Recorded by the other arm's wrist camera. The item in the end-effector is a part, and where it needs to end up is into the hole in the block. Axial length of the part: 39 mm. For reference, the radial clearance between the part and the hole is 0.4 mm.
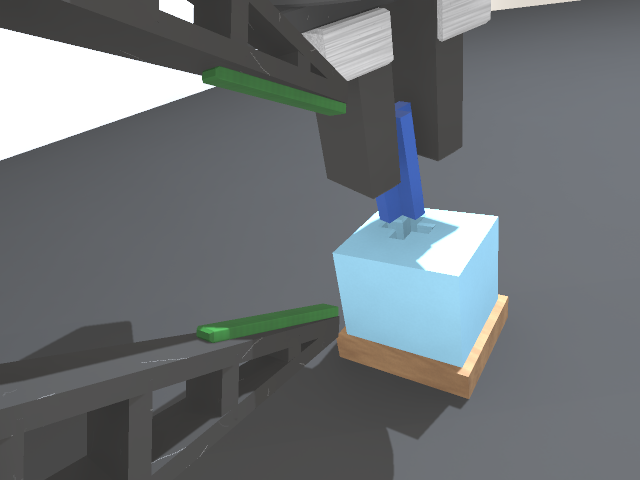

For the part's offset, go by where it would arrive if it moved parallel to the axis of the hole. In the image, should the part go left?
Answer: No
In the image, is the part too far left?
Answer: Yes
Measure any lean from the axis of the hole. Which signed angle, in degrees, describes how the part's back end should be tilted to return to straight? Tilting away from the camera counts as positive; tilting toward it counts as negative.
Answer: +5°
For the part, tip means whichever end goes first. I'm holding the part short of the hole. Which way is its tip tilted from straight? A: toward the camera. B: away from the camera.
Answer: B
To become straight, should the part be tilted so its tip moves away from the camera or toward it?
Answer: It should be tilted so its tip moves toward the camera.
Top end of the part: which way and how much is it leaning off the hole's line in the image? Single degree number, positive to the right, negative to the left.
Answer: -3°
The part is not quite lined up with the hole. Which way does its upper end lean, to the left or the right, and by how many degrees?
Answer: To the left, 3°
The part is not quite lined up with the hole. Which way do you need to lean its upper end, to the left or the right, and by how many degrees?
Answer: To the right, 3°
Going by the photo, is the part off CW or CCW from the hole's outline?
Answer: It's off 19° CW.
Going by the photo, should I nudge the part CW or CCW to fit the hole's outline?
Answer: Nudge it 19° CCW.
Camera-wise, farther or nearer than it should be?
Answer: Farther
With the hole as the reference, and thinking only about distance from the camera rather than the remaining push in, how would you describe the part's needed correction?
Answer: Closer to the camera
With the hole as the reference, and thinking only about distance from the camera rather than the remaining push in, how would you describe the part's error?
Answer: Further from the camera than the target
